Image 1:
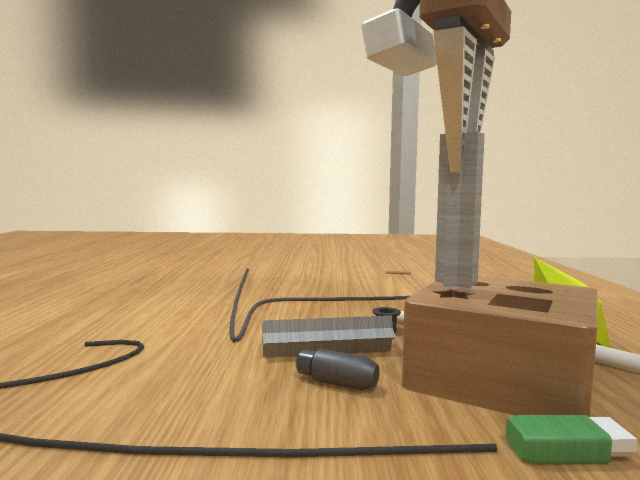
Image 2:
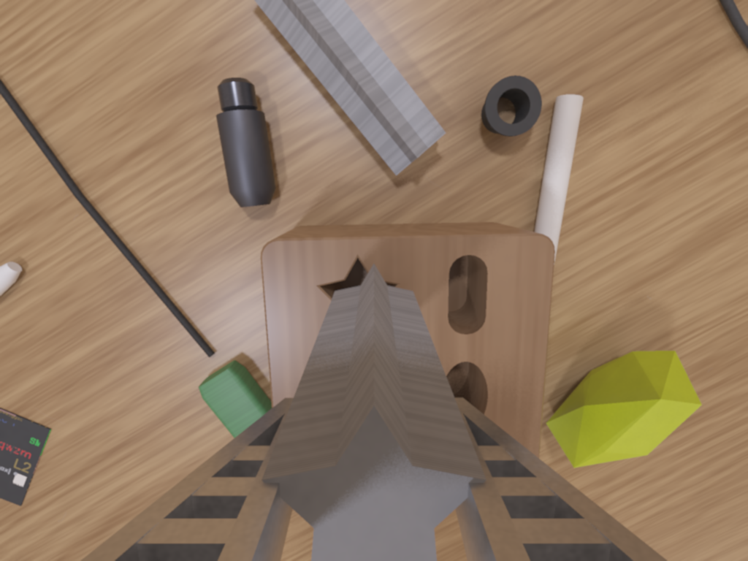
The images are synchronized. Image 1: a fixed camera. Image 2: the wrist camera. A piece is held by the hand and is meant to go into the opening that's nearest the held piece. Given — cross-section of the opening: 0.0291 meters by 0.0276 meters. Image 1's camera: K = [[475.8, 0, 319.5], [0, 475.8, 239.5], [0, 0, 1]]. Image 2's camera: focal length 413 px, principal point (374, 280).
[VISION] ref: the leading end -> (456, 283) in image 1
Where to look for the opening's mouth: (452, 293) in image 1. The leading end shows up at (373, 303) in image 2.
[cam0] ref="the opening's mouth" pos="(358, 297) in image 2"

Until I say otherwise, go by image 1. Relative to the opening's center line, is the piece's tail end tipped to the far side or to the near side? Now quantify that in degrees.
1° to the near side
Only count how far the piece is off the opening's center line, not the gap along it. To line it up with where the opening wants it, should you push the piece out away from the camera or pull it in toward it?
Pull in
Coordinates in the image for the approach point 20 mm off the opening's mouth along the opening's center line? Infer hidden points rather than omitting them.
(454, 264)
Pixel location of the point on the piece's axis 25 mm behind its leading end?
(457, 246)
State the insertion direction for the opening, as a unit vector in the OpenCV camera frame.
[-0.01, 0.99, 0.13]
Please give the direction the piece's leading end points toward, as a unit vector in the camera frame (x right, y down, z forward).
[0.00, 0.99, 0.14]
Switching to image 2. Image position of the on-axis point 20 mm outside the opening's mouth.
(357, 313)
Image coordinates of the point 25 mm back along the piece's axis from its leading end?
(373, 325)
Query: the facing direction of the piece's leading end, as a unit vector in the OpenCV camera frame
[0.00, -0.21, 0.98]
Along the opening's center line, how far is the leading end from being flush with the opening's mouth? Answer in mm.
5.9 mm
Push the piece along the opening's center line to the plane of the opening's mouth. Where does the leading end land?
(373, 299)
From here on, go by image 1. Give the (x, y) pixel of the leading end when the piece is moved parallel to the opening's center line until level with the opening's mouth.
(455, 292)
